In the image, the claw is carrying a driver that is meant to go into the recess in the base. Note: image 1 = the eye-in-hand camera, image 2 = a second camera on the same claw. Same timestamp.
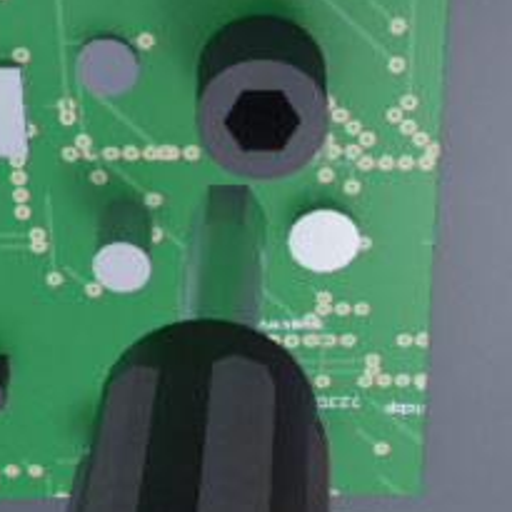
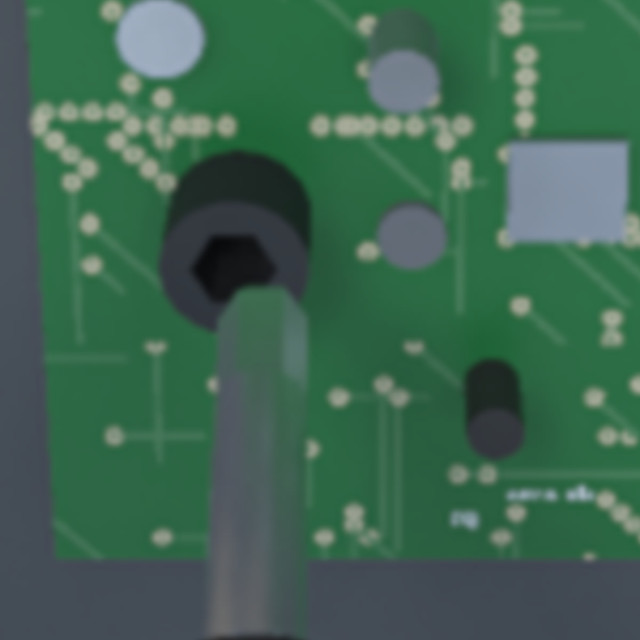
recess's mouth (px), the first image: x=262, y=121
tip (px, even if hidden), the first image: x=228, y=214
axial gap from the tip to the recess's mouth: 12.0 mm
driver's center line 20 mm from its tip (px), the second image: x=258, y=501
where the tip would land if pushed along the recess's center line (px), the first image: x=229, y=148
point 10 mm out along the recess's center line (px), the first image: x=262, y=175
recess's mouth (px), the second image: x=233, y=269
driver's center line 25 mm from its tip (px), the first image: x=216, y=333
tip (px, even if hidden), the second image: x=263, y=315

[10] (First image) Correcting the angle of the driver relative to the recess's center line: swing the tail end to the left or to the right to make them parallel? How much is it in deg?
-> right, 2°

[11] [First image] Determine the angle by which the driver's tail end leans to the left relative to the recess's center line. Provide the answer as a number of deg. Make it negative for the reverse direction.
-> 2

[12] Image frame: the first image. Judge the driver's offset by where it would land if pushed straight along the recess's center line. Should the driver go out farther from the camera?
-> No

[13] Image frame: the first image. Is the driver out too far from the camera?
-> Yes

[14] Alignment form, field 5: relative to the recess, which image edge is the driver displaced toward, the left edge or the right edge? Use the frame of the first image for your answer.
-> Left edge

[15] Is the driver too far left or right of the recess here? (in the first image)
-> left
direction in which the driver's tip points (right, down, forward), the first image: [0.02, -0.52, 0.86]
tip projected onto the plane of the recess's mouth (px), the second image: x=270, y=239
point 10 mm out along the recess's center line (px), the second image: x=226, y=334

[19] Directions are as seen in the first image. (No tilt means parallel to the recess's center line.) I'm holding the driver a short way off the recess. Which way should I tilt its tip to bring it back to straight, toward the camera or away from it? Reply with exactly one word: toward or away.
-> toward

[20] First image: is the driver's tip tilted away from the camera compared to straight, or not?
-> yes
